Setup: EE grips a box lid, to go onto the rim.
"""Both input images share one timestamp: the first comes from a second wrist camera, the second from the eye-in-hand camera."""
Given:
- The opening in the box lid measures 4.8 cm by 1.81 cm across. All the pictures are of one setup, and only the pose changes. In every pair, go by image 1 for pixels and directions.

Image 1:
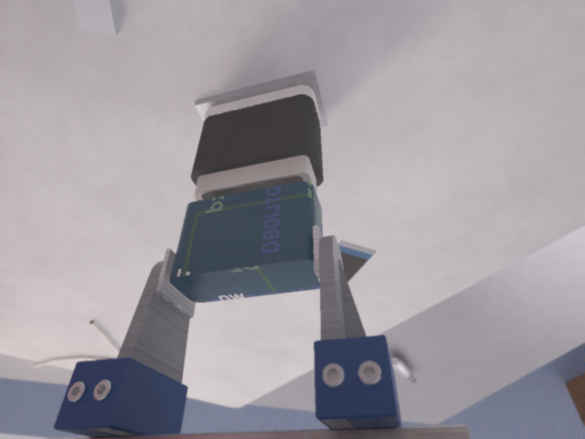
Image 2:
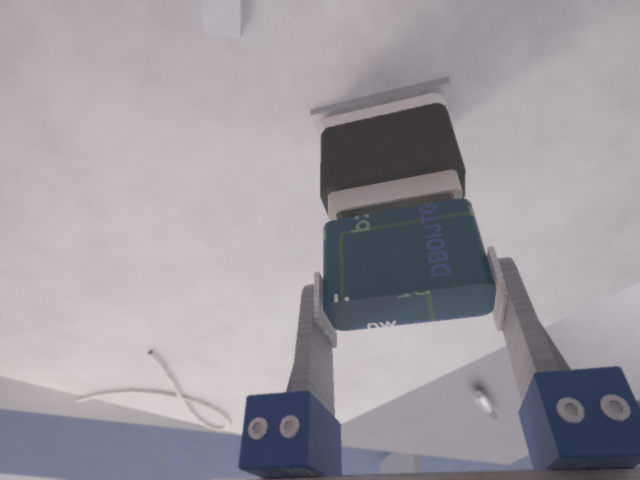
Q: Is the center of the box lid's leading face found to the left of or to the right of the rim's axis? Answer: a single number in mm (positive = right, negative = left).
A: 0.0

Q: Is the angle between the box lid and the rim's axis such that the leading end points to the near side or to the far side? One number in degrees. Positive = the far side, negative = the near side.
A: 0.0
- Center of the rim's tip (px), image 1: (255, 197)

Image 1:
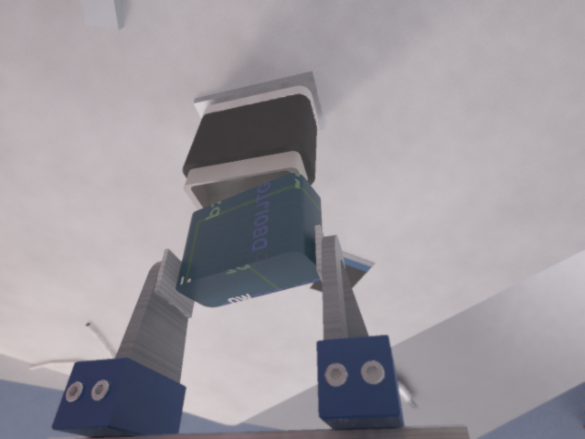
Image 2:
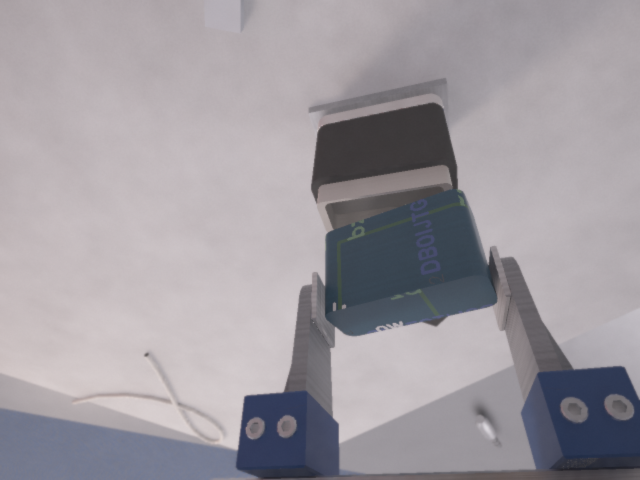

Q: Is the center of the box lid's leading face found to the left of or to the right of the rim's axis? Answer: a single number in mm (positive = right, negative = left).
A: 4.9

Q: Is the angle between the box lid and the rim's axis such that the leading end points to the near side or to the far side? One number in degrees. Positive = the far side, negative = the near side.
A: -2.5
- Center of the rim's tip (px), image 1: (244, 192)

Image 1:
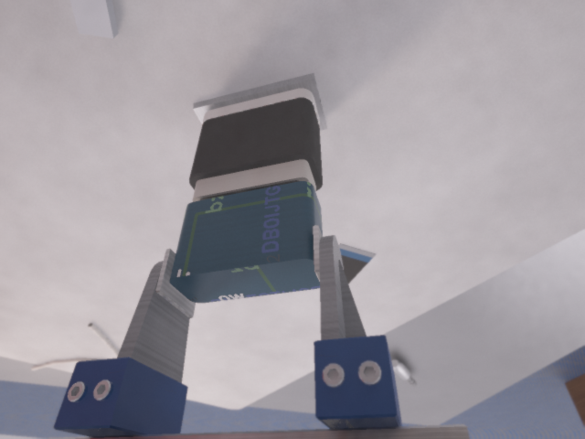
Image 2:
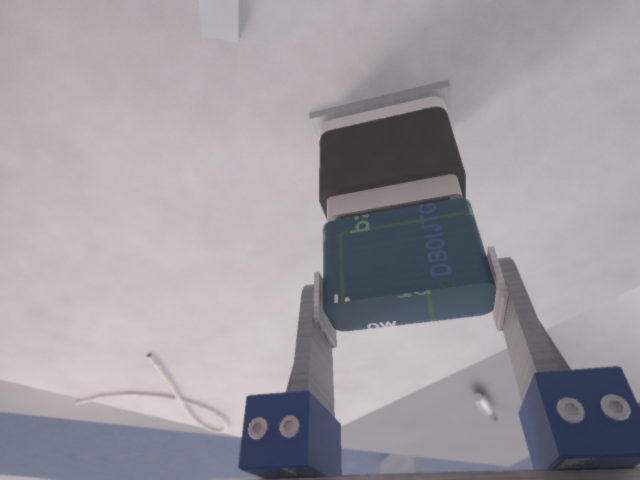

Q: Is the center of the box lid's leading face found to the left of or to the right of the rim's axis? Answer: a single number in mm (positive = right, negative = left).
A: 0.1

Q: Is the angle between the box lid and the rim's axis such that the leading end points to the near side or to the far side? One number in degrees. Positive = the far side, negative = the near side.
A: 0.2
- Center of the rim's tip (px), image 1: (254, 201)

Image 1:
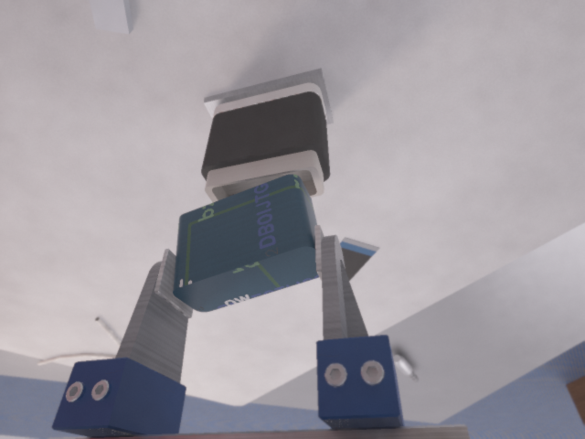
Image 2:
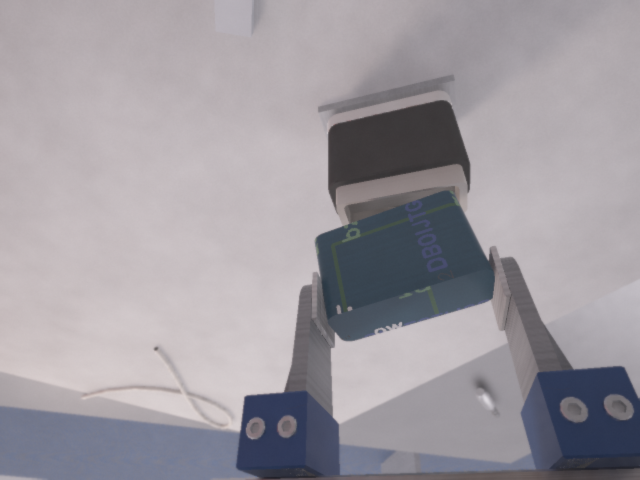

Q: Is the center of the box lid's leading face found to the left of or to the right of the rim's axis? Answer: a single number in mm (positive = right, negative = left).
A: -6.6

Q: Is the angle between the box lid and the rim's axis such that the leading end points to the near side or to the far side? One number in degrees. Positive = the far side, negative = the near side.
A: 3.2
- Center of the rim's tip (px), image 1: (264, 191)

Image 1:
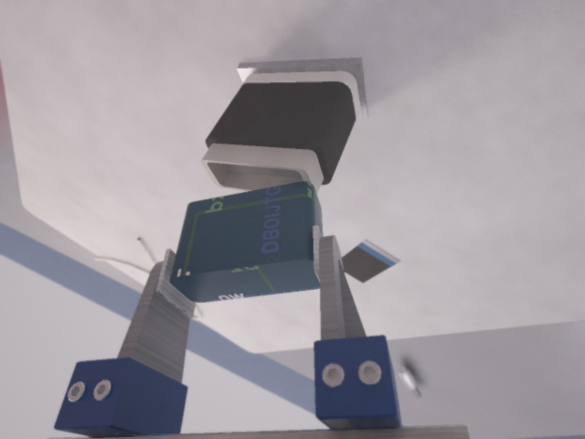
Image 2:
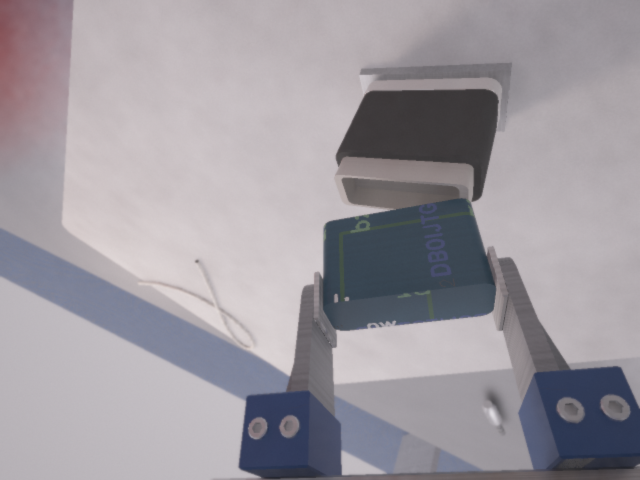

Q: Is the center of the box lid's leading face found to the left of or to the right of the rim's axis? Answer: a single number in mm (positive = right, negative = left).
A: 4.6

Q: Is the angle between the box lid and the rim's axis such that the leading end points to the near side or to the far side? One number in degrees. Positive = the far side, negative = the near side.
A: 13.4
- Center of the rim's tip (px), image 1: (256, 179)
